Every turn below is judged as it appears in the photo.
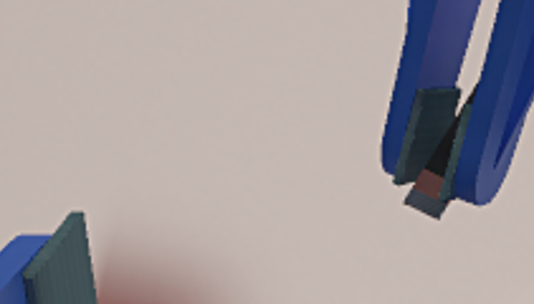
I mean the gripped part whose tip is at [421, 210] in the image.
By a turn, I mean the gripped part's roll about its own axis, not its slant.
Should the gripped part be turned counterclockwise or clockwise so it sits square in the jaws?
Counterclockwise
